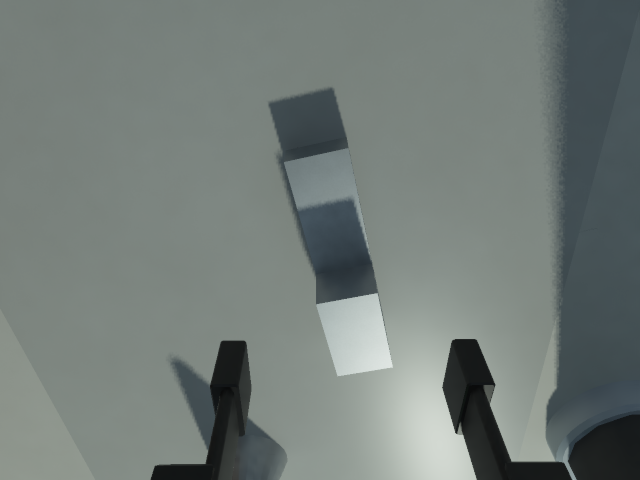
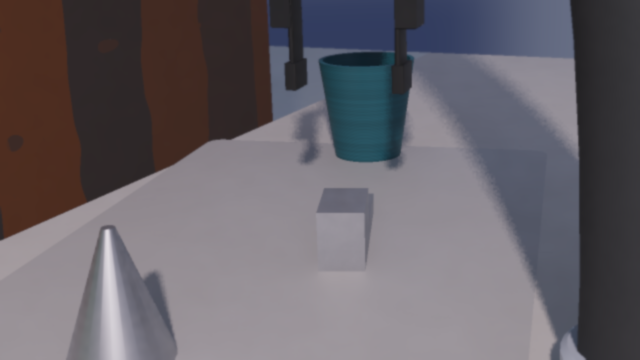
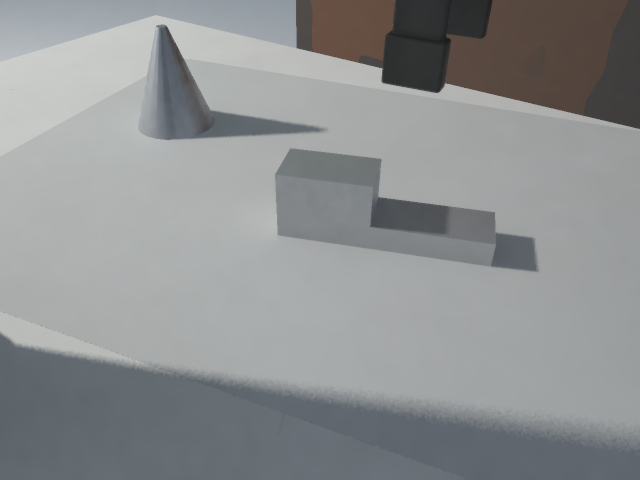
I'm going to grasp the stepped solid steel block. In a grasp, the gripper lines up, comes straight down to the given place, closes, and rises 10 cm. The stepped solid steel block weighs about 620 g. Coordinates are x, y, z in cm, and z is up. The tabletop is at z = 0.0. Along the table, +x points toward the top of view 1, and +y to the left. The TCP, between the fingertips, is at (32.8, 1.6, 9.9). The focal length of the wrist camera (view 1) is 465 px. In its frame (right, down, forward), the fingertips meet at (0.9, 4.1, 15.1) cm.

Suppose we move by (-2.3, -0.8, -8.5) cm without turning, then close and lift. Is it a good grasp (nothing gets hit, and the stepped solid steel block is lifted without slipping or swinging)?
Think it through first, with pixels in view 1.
Open fingertips: (289, 269) and (415, 269)
Their height above the table: 1.3 cm
Way in: clear.
The fingers overlap it by 2.4 cm from their tips.
Width at the pads: 3.2 cm
Once gripped, the pads press on it about 5° from head-on.
Weight: about 620 g
Center of mass: (346, 280), 0.4 cm horizontally from the middle of where it's gripped
The pads can hold that.
Answer: Yes
